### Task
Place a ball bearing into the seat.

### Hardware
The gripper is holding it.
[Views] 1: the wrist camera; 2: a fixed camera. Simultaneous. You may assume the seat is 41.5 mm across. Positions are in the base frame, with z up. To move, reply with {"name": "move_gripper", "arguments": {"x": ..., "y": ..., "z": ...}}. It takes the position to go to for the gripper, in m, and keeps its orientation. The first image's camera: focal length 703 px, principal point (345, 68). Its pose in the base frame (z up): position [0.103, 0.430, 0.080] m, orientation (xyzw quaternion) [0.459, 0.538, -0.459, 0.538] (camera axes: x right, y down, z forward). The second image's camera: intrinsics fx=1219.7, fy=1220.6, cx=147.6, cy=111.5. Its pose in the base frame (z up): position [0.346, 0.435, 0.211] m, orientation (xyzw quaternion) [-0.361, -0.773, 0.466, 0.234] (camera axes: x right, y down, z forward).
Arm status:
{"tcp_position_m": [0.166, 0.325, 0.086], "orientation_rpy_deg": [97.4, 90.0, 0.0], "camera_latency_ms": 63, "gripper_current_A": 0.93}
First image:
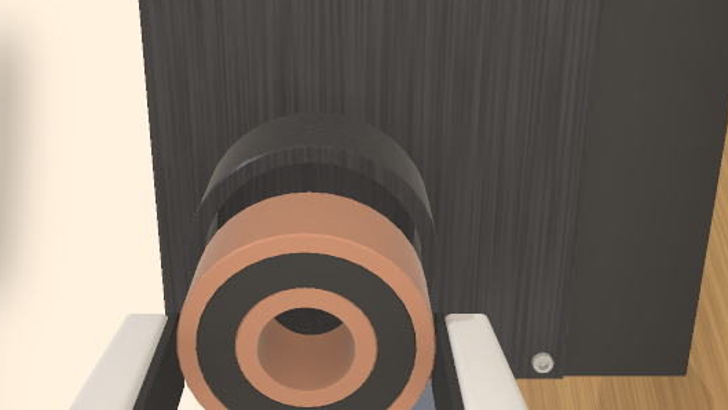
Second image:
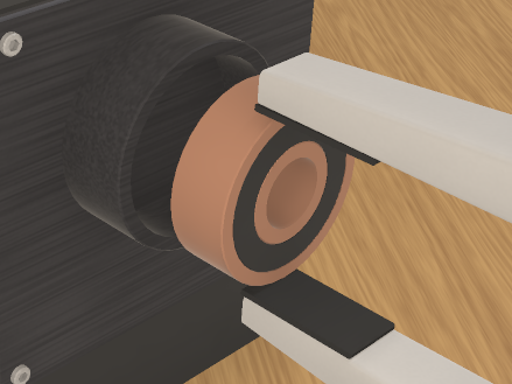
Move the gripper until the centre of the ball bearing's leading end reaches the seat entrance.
{"name": "move_gripper", "arguments": {"x": 0.165, "y": 0.314, "z": 0.086}}
